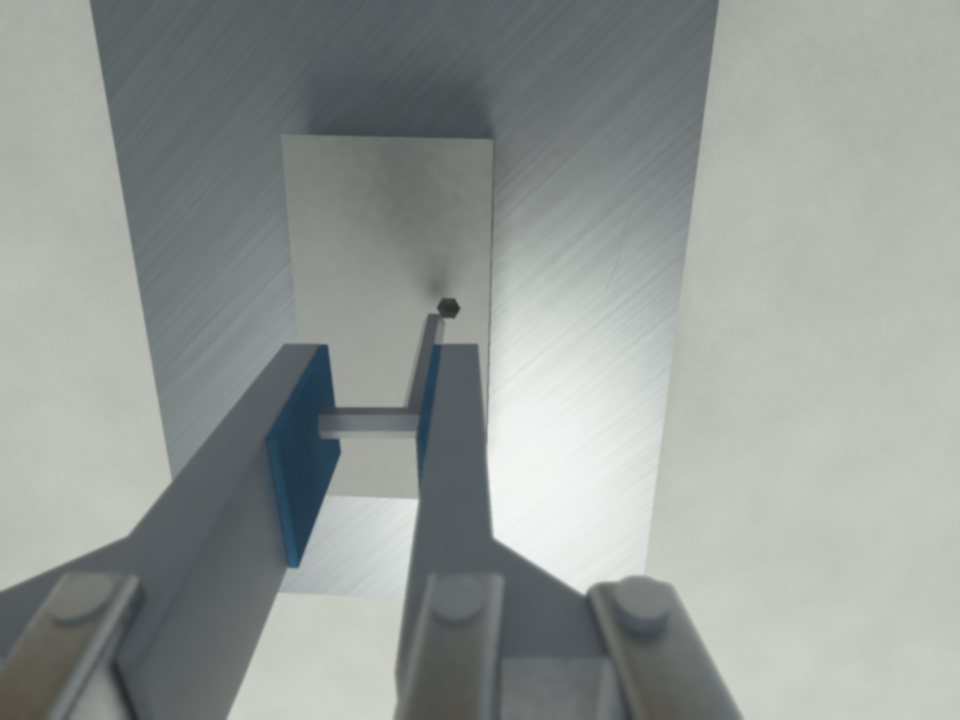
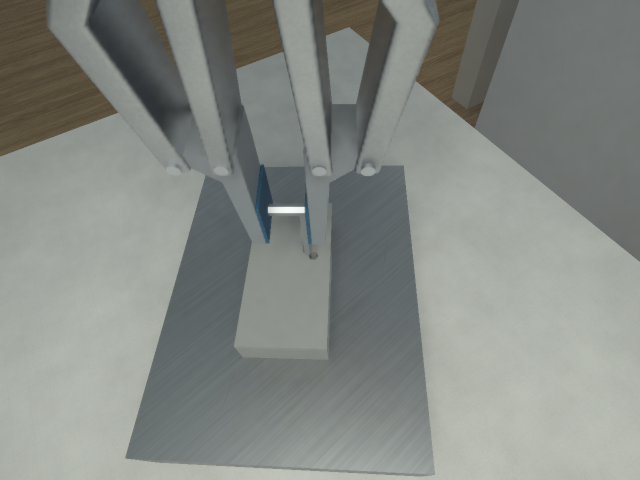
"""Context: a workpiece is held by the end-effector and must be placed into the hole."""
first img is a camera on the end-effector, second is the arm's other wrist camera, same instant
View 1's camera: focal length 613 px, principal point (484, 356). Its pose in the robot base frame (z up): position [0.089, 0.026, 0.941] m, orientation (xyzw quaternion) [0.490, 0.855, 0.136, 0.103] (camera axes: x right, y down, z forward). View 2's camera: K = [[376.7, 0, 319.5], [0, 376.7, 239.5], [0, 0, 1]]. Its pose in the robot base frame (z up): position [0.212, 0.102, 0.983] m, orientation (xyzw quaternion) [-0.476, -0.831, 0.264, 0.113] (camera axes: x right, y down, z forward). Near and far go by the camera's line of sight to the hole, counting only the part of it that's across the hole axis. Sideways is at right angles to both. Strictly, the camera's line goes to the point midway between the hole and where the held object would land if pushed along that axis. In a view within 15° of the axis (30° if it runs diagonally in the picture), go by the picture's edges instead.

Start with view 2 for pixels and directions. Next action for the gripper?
Swing the workpiece's rear end 6.4° further from the camera, pivoting on its tip. Move the workpiece 2.7 mm to the right and 0.9 mm further from the camera. Then slide it straight in.
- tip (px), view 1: (434, 322)
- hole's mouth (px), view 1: (448, 308)
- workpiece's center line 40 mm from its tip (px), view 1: (416, 414)
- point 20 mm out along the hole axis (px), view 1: (438, 334)
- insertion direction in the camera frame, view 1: [0.04, -0.33, 0.94]
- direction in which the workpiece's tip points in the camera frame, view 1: [0.00, -0.43, 0.90]
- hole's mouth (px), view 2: (313, 255)
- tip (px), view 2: (307, 251)
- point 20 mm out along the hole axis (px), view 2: (310, 235)
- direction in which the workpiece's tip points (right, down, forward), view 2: [0.02, 0.46, 0.89]
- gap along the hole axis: 6.7 mm
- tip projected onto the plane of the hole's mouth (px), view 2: (308, 257)
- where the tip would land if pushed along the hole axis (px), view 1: (437, 313)

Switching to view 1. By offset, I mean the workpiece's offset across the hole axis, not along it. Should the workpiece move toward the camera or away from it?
toward

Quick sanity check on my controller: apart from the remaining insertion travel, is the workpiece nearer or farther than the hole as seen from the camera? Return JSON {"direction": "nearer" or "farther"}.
{"direction": "farther"}
